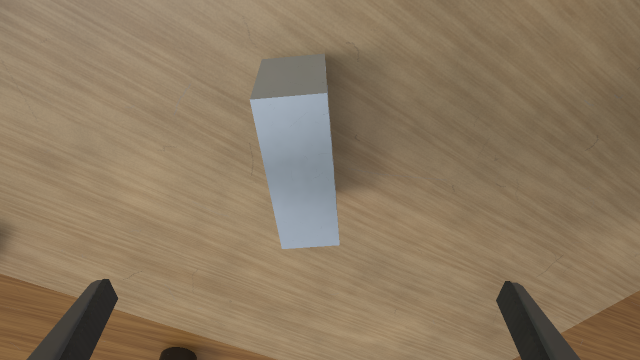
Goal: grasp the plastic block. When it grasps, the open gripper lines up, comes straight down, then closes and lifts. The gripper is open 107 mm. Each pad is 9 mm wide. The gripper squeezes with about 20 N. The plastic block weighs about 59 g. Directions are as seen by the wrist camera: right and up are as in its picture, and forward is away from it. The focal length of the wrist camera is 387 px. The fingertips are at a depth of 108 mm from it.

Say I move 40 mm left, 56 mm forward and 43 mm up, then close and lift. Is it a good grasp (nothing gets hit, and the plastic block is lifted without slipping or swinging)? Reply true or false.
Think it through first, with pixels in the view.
Open fingertips: (90, 148) and (345, 152)
Their height above the table: 14 mm
Way in: clear.
The fingers overlap it by 22 mm from their tips.
Width at the pads: 25 mm
Once gripped, the pads press on it head-on.
Weight: about 59 g
Center of mass: (302, 156), 1 mm horizontally from the middle of where it's gripped
The pads can hold that.
Answer: true

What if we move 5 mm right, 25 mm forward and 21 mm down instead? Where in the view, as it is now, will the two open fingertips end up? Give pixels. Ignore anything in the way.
(169, 328) and (481, 329)

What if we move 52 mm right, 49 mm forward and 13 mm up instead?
(309, 220) and (572, 223)

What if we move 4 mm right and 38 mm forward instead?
(178, 259) and (462, 261)

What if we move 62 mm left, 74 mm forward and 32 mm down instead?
(65, 311) and (295, 312)

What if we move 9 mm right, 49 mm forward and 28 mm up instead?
(200, 184) and (464, 187)

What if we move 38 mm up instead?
(114, 148) and (499, 154)
